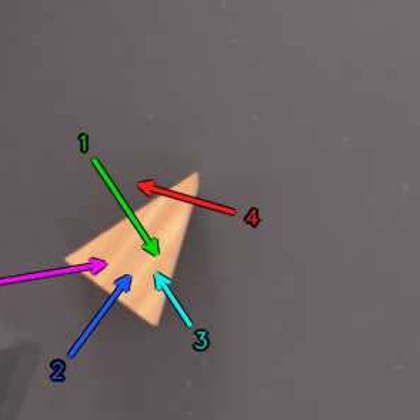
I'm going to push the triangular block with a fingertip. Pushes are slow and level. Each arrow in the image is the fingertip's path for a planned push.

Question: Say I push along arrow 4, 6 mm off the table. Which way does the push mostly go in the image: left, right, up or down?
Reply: left

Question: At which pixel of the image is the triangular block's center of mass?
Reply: (141, 255)

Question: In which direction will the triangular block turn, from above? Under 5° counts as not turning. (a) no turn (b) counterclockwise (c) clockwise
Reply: b
